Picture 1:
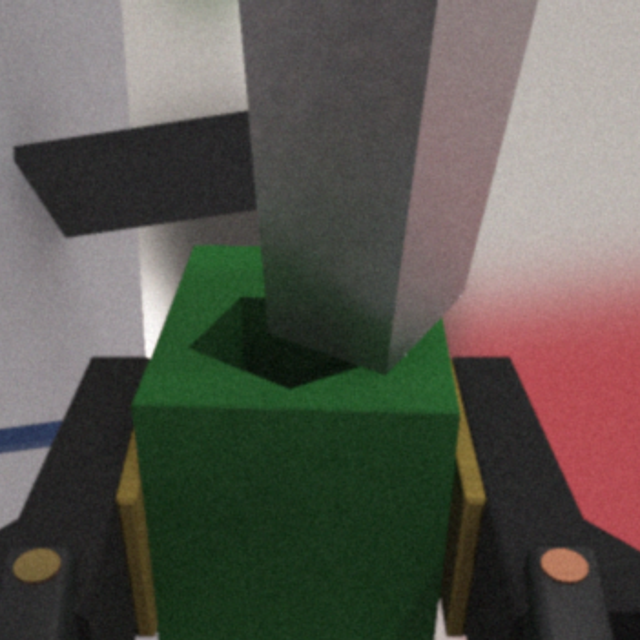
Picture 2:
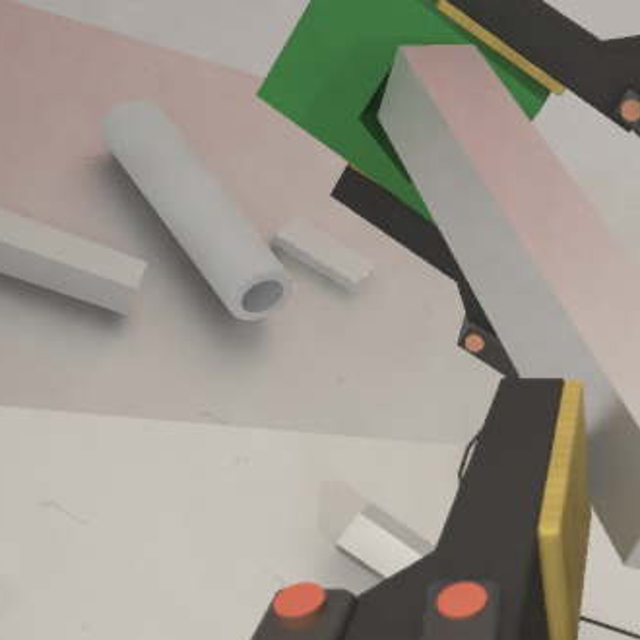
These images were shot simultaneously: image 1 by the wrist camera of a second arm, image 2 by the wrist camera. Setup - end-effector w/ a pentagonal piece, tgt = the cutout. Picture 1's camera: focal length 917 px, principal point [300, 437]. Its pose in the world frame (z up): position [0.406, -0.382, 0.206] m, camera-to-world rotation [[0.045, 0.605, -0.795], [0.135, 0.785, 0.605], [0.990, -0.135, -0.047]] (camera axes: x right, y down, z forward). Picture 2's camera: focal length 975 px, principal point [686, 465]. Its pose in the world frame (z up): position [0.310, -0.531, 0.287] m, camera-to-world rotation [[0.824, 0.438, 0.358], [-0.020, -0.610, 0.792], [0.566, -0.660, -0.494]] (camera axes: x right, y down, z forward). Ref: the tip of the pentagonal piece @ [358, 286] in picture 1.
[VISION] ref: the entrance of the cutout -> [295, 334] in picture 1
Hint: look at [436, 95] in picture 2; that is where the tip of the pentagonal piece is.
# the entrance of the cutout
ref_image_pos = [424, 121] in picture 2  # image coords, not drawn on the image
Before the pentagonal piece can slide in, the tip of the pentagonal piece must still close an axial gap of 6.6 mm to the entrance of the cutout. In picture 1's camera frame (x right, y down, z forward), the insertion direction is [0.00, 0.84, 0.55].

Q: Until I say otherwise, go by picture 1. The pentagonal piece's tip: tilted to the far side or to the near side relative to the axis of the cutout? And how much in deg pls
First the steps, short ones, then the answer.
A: If it were straight, the pentagonal piece would be seen about 66° from end-on
It's seen about 35° from end-on
Its back end leans 66 - 35 = 31° to the near side, so its tip points to the far side
So: 31° to the far side
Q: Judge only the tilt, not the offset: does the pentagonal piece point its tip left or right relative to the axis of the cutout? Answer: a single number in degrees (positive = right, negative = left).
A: 0
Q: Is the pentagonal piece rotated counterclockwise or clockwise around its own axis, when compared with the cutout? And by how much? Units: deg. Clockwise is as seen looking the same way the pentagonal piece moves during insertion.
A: 15° counterclockwise
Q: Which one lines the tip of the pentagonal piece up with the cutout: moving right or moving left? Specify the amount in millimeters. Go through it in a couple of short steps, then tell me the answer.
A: Tip at [358, 286], cutout at [295, 334]
Gap along the axis ≈ 6.6 mm
Pushed straight in, it lands at [356, 335]
Its miss has a component of 61.0 px right
Scale that way ≈ 7.97 px/mm
Offset = 61.0 / 7.97 = 7.7 mm
So: 7.7 mm left
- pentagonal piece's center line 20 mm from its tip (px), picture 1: [366, 174]
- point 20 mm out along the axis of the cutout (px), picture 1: [295, 176]
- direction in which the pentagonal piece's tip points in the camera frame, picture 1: [0.02, 0.42, 0.91]
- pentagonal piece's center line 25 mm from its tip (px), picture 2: [476, 157]
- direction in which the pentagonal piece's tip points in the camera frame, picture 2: [-0.45, -0.69, 0.57]
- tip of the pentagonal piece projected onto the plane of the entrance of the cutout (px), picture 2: [442, 90]
